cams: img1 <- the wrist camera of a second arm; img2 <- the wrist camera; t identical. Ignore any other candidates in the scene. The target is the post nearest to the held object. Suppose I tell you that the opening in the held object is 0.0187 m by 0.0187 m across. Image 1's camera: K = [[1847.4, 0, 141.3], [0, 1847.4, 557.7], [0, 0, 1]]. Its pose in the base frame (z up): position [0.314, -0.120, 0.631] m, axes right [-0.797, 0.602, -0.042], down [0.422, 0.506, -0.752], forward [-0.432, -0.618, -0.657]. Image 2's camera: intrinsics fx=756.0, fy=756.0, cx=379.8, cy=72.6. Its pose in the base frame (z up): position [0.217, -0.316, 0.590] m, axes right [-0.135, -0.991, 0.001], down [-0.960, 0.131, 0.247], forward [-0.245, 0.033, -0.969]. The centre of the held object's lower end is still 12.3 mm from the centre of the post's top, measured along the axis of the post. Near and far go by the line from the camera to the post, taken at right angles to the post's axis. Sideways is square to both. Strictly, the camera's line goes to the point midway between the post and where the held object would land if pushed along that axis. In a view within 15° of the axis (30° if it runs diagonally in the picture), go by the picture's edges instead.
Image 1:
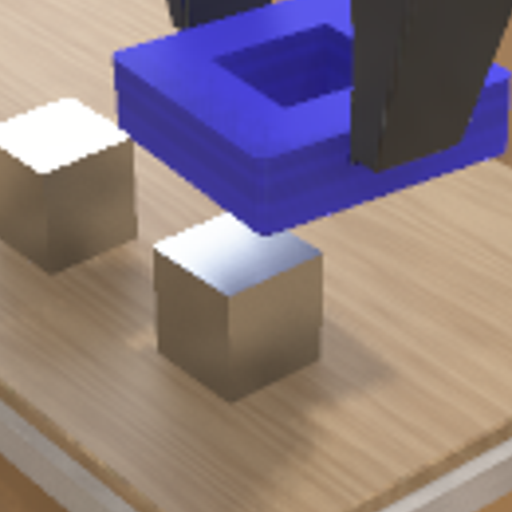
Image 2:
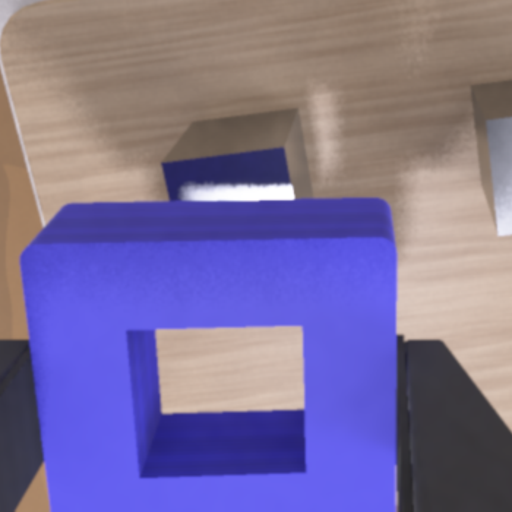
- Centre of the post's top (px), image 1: (237, 249)
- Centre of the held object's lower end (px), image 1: (307, 139)
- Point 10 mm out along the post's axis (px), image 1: (237, 184)
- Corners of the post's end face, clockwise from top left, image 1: (152, 246), (246, 205), (323, 252), (228, 296)
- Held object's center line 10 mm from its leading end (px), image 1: (306, 70)
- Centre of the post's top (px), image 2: (233, 212)
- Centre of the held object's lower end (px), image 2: (233, 345)
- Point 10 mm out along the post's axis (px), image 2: (218, 246)
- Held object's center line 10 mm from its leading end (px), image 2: (220, 398)
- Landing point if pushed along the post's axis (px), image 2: (249, 293)
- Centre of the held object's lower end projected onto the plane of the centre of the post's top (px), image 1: (305, 218)

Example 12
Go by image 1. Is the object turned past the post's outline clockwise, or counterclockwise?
clockwise

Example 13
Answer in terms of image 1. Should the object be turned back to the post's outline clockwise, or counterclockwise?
counterclockwise

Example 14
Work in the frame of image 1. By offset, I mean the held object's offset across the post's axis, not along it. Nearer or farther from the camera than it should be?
farther

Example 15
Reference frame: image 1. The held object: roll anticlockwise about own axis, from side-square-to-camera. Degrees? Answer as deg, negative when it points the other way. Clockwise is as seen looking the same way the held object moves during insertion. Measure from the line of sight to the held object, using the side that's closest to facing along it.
33

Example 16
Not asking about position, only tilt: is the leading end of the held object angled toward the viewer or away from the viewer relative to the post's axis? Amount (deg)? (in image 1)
Toward, 2°

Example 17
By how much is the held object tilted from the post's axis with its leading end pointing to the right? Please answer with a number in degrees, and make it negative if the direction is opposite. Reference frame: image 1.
2

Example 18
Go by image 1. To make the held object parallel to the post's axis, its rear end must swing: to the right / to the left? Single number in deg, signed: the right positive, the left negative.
2

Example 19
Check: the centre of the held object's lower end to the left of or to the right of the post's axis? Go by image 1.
Right

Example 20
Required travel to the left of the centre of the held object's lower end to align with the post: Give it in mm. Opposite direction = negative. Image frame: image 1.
9

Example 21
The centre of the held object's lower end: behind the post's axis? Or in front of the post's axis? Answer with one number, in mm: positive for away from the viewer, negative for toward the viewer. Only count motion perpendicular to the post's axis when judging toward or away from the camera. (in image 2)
11

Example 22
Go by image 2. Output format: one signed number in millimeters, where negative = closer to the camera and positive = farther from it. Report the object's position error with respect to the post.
11

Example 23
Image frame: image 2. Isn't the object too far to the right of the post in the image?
Yes
